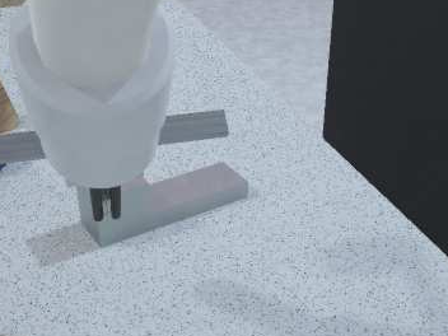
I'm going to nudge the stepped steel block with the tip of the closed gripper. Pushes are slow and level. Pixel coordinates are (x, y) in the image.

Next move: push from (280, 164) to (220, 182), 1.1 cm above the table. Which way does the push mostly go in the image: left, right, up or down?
left

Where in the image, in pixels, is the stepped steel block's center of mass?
(147, 199)

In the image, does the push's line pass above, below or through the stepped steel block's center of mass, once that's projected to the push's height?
Through it

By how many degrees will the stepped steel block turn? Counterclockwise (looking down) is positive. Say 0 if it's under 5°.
0
